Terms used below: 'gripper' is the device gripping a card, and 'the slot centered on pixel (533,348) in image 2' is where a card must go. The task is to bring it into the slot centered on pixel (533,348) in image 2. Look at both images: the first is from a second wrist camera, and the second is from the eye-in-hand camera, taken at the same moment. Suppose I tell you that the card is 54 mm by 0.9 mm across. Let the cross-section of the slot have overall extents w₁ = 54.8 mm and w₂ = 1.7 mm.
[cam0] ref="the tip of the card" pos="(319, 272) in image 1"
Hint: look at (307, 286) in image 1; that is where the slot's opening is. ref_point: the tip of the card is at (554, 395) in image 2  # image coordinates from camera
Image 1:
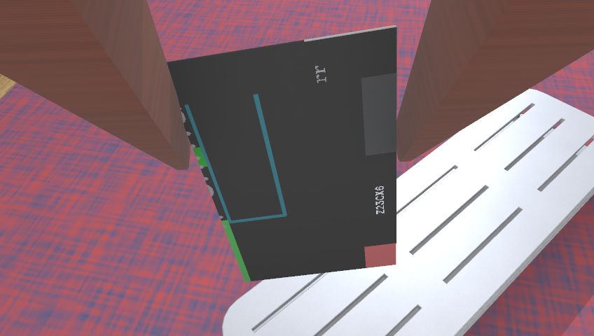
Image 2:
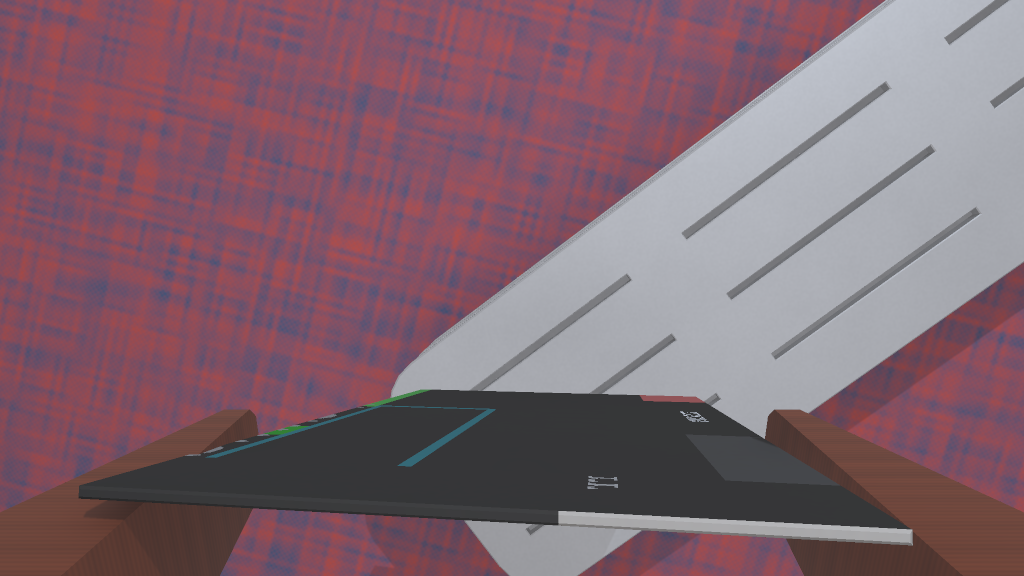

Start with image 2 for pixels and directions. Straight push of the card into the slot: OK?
Not yet. Tilt the card's tail end 6 degrees to the right and 9 degrees toward the bottom of the picture, pivoting on its tip. Roll it 37 degrees anticlockwise, as seen from its tail end. Move the card 4.4 mm to the left and 5.5 mm toward the top of the picture. Then guide it straight in.
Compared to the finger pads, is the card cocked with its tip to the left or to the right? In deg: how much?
Right, 8 degrees
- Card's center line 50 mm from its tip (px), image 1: (298, 166)
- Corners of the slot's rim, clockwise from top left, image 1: (252, 327), (353, 246), (356, 249), (255, 331)
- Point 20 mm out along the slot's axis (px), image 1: (306, 262)
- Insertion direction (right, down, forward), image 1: [0.05, 0.66, 0.75]
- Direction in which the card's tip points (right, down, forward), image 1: [0.16, 0.76, 0.63]
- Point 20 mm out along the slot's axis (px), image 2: (532, 365)
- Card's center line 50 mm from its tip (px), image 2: (524, 431)
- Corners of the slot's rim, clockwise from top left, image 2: (439, 413), (624, 276), (629, 282), (444, 418)
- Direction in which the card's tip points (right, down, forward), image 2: [0.14, 0.08, 0.99]
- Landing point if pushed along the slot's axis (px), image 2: (552, 372)
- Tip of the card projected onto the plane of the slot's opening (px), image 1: (319, 298)
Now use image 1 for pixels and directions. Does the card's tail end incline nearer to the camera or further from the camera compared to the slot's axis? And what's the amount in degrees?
Further, 8 degrees
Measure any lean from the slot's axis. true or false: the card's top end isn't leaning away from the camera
false
